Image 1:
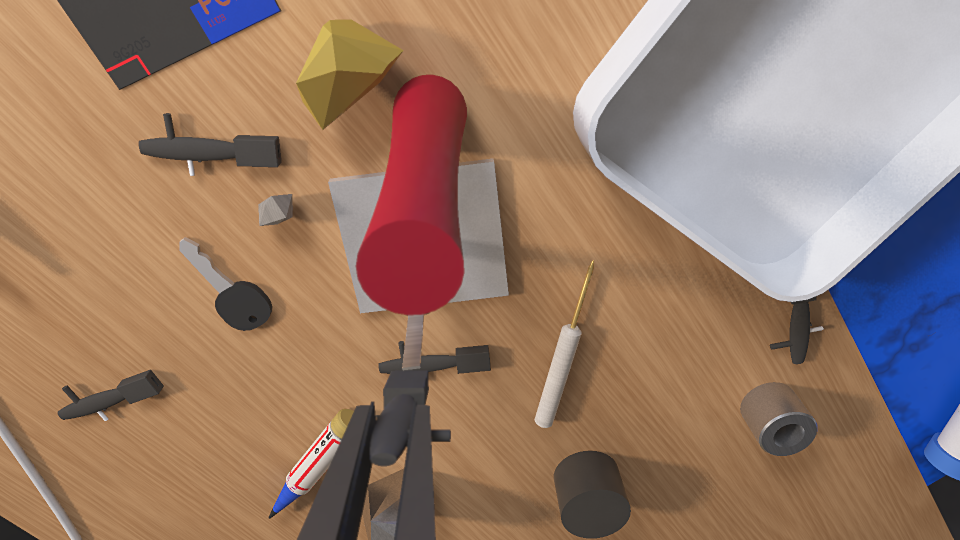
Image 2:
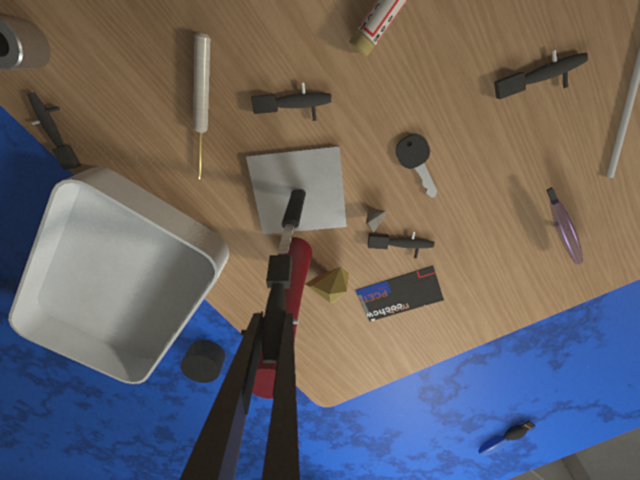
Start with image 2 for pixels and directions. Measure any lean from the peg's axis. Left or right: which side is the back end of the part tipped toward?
Right

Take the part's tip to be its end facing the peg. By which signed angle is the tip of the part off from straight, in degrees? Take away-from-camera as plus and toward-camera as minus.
-19.2°

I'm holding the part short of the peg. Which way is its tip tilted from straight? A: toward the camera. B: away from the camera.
A

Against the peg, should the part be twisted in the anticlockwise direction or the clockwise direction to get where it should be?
anticlockwise

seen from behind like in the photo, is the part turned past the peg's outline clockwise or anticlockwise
clockwise

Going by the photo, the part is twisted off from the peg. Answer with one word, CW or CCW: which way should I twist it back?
CCW
